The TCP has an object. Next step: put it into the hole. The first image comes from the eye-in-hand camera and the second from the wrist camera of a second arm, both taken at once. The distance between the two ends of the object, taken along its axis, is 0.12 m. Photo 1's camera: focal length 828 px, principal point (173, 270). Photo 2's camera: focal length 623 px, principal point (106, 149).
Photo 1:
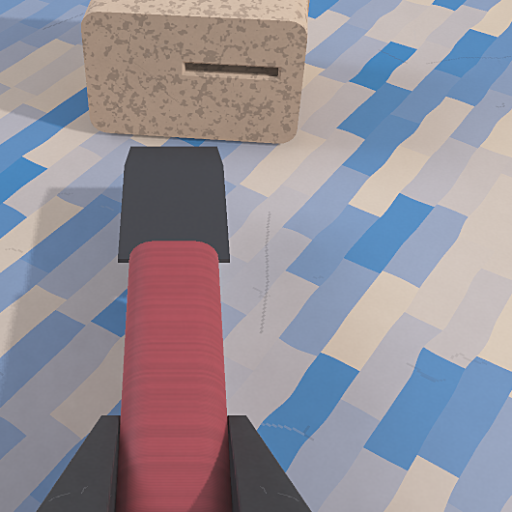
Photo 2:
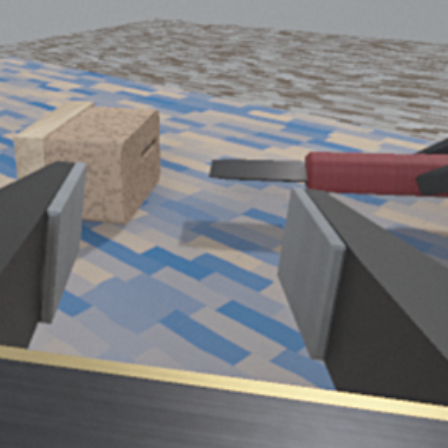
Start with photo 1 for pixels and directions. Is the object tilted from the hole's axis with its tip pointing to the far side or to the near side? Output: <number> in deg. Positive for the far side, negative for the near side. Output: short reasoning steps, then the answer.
If it were straight, the object would be seen about 37° from end-on
It's seen about 36° from end-on
Its back end leans 37 - 36 = 1° to the near side, so its tip points to the far side
So: 1

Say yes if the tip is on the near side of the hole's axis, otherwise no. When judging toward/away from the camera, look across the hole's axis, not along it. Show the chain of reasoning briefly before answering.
Photo 1: tip at (173, 147), hole at (231, 71)
Photo 2: tip at (210, 168), hole at (148, 148)
Let g be the gap along the axis, d the offset away from photo 1's camera, and s the offset to the right in photo 1
s ≈ -10.9 mm
In photo 1 it looks 19.2 mm out along the axis: 0.52 g + 0.86 d + 0.04 s = 19.2
In photo 2 it looks 27.0 mm out along the axis: 0.96 g + 0.06 d + 0.27 s = 27.0
Solving: g = 30.9 mm, d = 4.1 mm
So: No

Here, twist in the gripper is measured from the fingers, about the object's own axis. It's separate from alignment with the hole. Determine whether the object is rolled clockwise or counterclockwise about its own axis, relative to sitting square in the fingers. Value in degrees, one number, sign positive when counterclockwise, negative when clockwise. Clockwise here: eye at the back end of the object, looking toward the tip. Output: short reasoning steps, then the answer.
Across its tip, its midline runs from (131, 147) to (215, 147)
Square in the fingers, that would run from (131, 147) to (215, 147)
So it's rolled about 0°
So: 0

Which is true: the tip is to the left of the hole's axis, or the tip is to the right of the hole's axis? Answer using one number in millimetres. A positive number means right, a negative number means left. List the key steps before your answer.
Tip at (173, 147), hole at (231, 71)
Gap along the axis ≈ 30.9 mm
Pushed straight in, it lands at (187, 78)
Its miss has a component of 41.5 px left
Scale that way ≈ 3.8 px/mm
Offset = 41.5 / 3.8 = 10.9 mm
So: -10.9

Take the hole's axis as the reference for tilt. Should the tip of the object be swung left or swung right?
It should be swung right.

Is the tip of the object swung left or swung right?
It's swung left.
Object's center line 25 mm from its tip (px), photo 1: (173, 215)
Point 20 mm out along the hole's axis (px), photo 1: (225, 114)
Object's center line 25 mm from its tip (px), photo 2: (270, 170)
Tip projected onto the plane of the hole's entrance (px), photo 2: (141, 163)

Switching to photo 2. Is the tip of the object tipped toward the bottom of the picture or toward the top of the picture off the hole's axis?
Down

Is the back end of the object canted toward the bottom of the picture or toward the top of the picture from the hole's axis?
Up

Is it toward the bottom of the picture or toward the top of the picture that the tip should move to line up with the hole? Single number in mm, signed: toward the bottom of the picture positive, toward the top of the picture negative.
-6.7

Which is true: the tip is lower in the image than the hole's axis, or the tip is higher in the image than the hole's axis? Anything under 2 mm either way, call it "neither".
Lower
